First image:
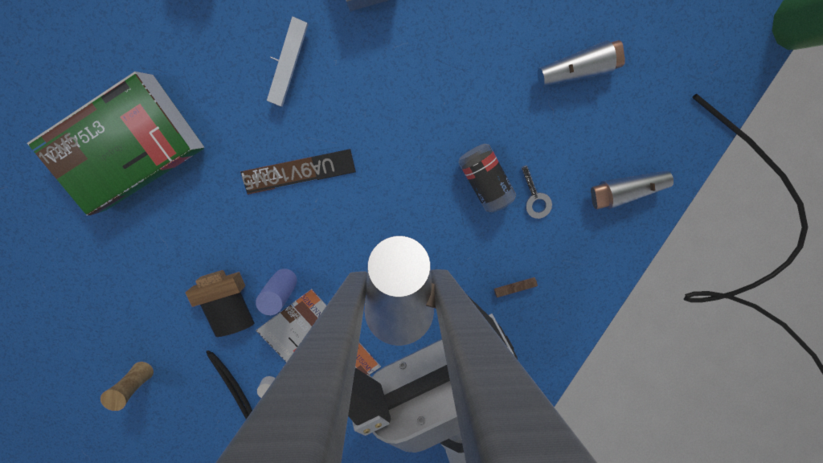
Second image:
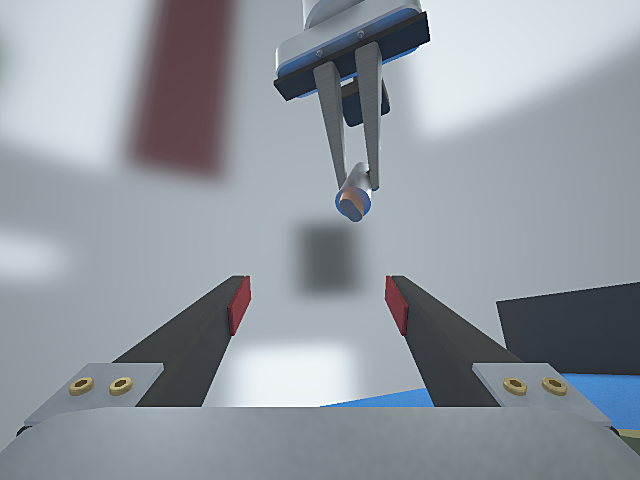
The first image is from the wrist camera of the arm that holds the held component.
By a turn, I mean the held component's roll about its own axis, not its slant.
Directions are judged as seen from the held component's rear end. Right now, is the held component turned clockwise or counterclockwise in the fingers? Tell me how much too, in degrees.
Clockwise, 17.3°
